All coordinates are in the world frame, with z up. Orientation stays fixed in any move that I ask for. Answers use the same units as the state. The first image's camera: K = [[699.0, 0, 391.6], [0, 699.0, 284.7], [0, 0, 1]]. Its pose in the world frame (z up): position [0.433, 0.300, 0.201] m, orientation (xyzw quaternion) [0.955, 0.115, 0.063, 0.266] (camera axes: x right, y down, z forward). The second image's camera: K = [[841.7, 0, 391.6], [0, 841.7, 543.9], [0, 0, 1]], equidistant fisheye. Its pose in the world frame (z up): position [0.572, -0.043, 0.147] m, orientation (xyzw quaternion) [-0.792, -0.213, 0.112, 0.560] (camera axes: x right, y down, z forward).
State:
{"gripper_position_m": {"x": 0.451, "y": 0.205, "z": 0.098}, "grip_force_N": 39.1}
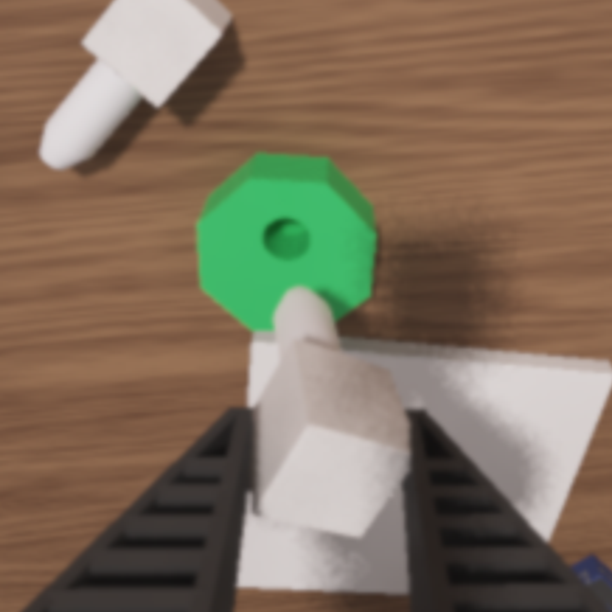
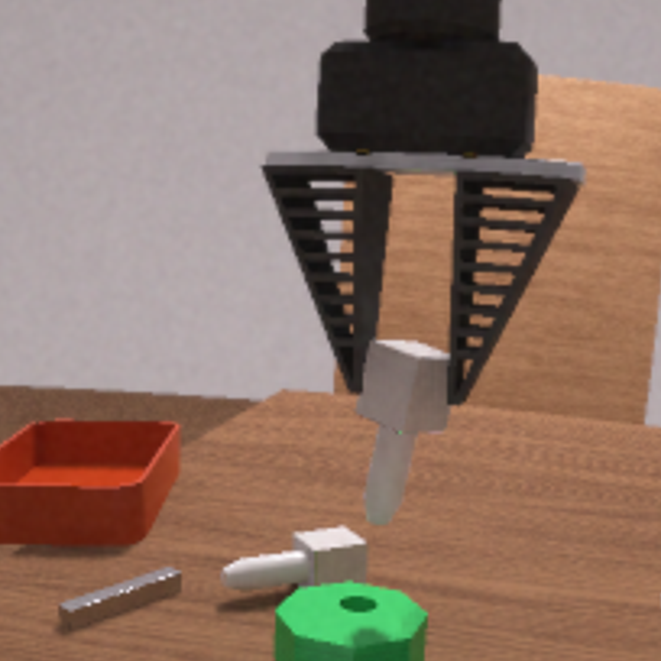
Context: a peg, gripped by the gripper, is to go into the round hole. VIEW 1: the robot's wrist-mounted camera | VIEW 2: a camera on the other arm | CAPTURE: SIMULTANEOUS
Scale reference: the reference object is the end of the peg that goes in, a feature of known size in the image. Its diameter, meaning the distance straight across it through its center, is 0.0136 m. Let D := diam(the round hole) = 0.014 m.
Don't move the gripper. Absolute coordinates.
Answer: {"x": 0.451, "y": 0.205, "z": 0.098}
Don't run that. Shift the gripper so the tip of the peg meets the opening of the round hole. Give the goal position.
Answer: {"x": 0.446, "y": 0.204, "z": 0.065}
